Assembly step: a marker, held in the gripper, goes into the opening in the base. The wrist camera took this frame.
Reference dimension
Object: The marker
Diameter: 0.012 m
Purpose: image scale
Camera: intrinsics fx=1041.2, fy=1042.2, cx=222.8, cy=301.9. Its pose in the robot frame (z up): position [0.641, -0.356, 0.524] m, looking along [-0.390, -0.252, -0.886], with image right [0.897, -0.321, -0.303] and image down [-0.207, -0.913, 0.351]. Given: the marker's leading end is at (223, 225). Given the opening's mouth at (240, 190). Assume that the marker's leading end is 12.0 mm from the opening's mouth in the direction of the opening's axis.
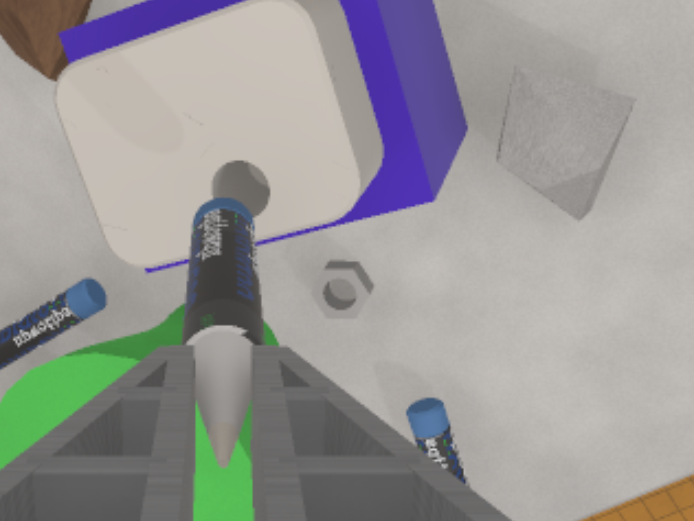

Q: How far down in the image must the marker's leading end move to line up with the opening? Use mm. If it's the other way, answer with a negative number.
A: -4
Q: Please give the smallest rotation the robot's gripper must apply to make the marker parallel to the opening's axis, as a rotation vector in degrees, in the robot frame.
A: [-6, -17, 0]
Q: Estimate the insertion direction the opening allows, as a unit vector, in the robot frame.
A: [0.00, 0.00, -1.00]
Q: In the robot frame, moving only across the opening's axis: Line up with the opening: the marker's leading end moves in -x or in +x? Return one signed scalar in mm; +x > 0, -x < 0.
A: 1
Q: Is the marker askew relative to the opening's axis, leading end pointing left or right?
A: left
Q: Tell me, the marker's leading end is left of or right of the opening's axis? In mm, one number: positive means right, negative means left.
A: 0
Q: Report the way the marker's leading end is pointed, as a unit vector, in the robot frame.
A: [-0.29, 0.10, -0.95]
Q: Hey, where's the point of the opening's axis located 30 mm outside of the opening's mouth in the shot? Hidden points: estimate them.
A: (191, 233)
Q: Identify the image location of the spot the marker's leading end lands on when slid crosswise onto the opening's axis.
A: (222, 206)
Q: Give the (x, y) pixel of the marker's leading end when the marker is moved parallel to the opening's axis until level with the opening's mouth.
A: (241, 208)
